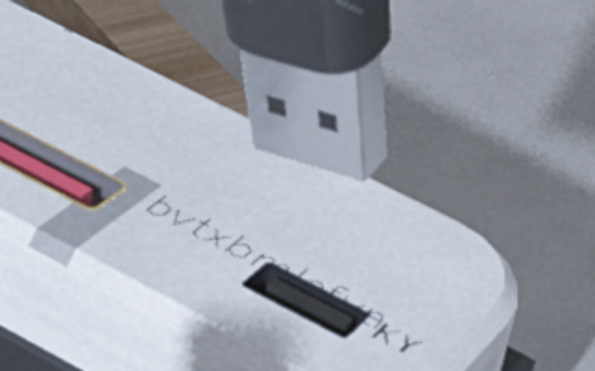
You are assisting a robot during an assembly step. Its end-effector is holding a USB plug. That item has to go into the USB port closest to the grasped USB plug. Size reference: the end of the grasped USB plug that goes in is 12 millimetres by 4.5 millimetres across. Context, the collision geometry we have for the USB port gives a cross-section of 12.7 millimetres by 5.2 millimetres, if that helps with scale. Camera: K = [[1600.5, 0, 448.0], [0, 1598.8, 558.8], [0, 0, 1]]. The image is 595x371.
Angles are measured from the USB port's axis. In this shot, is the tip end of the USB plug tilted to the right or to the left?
It's tilted to the right.
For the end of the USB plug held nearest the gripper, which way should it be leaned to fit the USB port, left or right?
right
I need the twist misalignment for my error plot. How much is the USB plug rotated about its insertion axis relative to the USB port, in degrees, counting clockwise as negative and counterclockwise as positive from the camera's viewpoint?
2.6°
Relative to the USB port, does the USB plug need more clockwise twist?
Yes.
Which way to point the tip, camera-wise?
Toward the camera.
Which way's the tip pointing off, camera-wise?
Away from the camera.
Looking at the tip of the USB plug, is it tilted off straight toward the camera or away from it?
Away
